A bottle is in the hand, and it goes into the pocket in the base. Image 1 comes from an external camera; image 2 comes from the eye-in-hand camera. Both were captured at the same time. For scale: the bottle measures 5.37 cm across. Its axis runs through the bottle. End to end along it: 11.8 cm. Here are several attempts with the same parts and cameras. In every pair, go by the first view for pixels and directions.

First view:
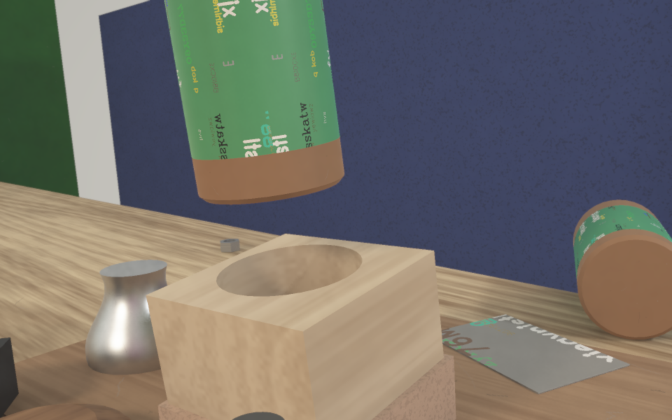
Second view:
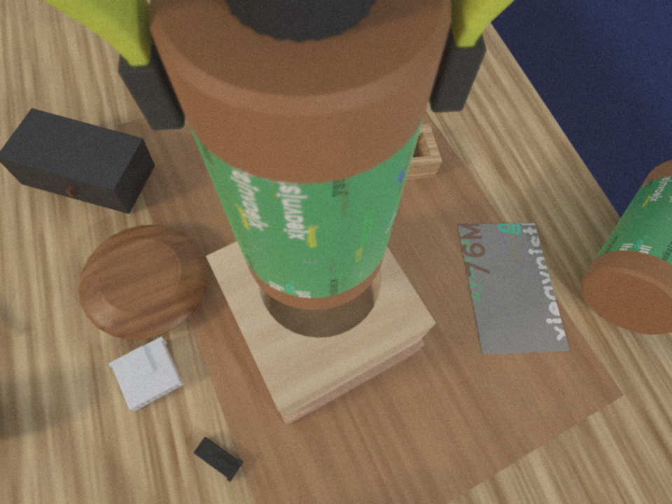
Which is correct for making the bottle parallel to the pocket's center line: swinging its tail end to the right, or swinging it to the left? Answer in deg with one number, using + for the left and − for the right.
0
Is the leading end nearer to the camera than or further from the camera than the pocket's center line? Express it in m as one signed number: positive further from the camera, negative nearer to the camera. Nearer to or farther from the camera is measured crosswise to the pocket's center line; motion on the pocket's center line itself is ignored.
0.0020
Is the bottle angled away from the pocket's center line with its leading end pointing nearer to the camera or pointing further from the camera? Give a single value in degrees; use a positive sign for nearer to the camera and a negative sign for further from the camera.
2

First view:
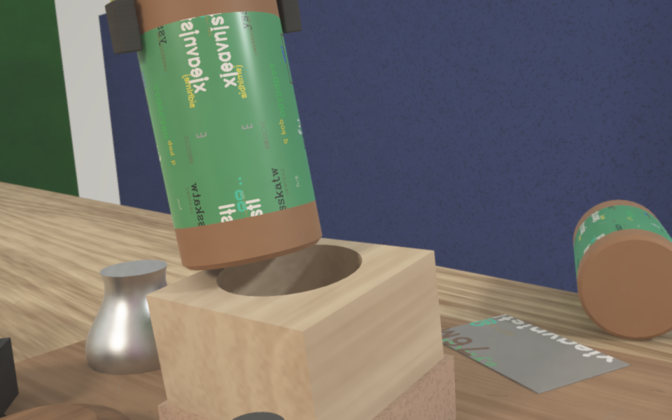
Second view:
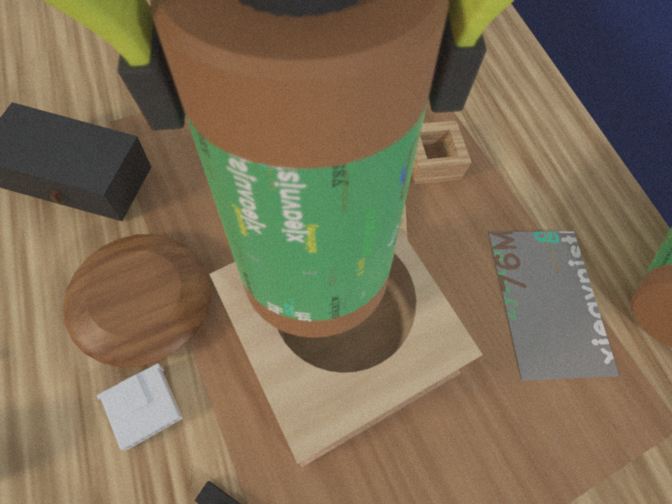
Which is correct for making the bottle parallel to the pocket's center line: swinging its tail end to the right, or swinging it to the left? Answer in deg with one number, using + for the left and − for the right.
-3
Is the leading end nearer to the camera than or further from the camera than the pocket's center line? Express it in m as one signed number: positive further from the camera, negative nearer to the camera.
0.0054
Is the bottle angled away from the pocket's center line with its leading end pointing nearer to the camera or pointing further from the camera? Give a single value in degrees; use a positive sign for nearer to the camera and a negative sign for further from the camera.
10

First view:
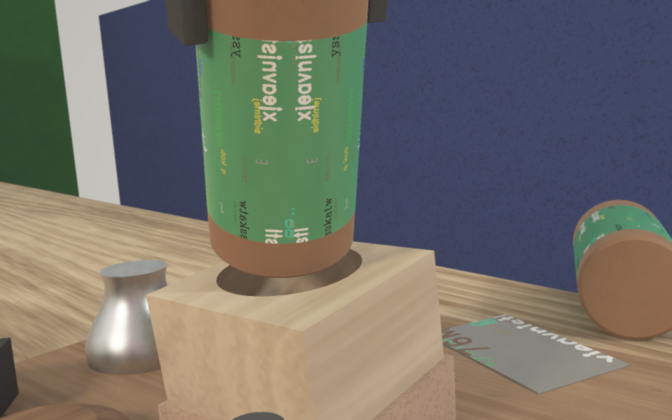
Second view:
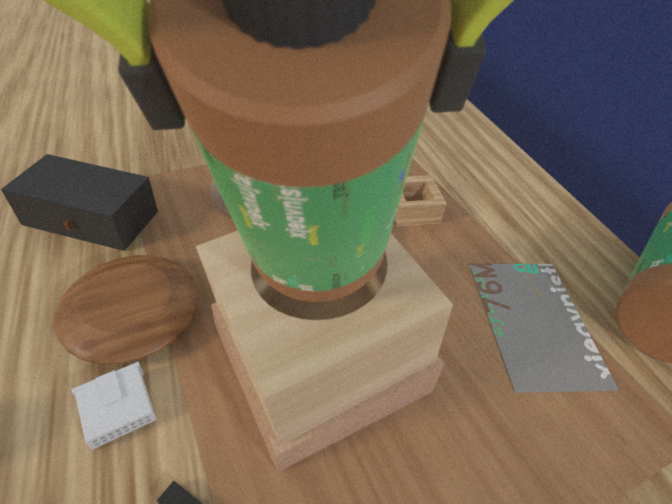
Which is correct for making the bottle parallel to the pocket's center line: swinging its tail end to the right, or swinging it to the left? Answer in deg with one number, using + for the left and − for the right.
7
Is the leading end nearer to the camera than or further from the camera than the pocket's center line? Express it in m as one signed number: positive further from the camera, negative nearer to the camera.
0.0034
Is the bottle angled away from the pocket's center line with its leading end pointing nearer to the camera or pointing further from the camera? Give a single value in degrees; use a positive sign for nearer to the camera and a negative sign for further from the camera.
-18

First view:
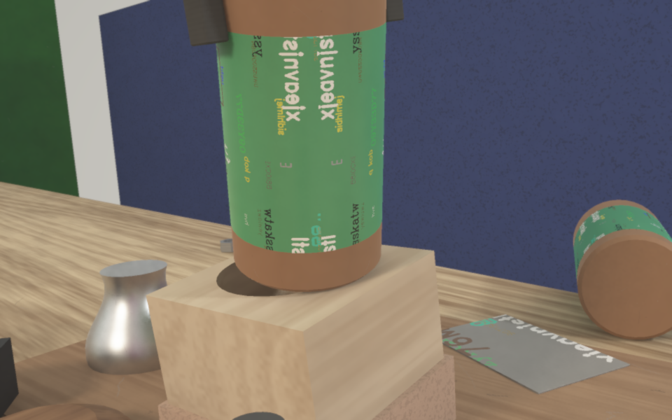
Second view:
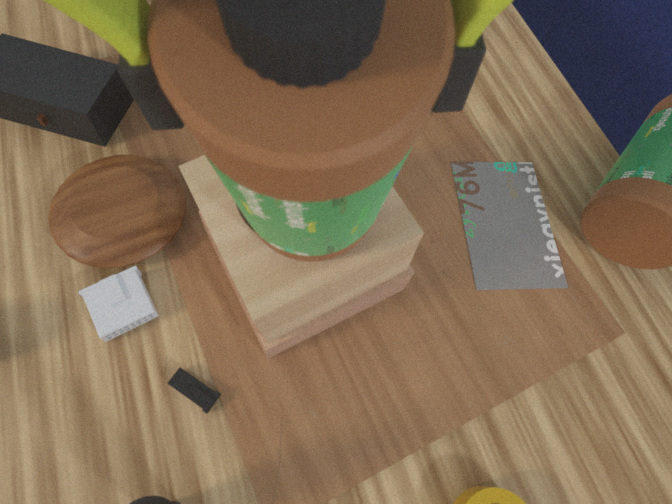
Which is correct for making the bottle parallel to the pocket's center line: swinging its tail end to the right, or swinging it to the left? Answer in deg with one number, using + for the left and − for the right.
5
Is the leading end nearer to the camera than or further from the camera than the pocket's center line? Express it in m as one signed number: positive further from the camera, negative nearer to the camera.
-0.0058
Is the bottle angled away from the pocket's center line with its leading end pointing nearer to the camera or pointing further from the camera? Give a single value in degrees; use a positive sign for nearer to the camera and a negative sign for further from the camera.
-11
